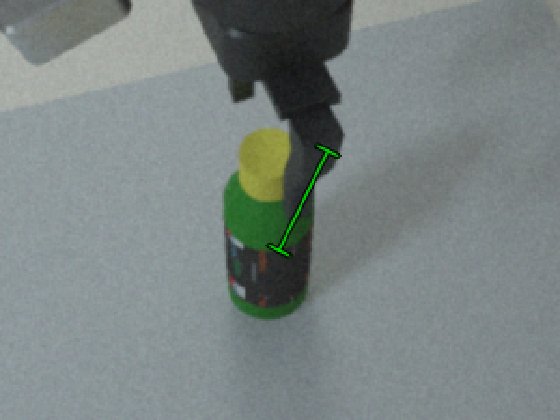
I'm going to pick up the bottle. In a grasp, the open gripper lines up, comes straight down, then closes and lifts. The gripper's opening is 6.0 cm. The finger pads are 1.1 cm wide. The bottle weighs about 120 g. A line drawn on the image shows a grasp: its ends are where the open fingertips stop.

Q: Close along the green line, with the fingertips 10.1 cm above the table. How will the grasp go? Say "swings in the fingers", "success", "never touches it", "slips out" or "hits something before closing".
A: slips out
